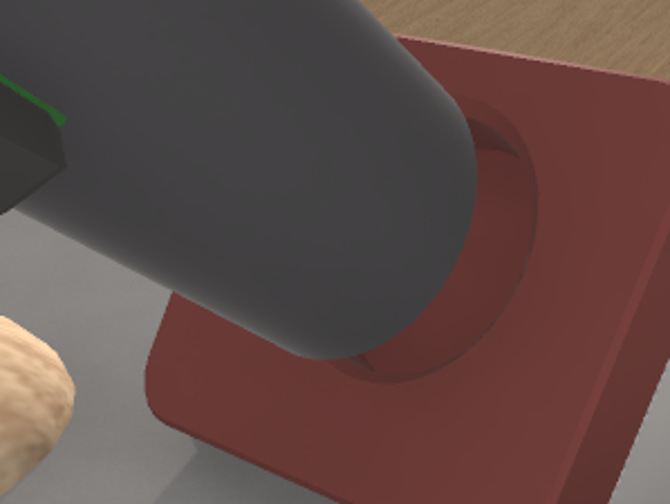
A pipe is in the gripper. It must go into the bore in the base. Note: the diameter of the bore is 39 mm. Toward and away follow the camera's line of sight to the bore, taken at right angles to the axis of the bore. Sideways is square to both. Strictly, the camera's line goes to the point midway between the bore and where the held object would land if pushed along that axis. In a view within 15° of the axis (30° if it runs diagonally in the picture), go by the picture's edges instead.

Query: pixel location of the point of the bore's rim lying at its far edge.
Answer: (331, 180)
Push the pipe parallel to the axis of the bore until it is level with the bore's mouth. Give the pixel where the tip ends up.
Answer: (431, 274)
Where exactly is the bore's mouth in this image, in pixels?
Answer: (408, 239)
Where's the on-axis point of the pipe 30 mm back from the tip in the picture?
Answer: (163, 74)
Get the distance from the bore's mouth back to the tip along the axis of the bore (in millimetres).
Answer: 18 mm
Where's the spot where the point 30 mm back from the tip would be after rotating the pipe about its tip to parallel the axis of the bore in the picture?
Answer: (159, 72)
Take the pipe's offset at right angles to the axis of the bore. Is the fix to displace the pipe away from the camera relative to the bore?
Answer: Yes
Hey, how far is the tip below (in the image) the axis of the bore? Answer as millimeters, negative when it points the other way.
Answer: 2
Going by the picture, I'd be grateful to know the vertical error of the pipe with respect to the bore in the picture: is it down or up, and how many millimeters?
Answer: Down, 2 mm
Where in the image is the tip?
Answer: (348, 213)
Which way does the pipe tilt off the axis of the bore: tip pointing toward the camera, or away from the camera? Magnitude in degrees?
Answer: Away, 1.2 degrees
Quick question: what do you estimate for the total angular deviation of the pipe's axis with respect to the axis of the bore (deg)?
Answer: 1.2 degrees
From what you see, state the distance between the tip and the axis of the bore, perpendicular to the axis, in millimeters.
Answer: 8 mm
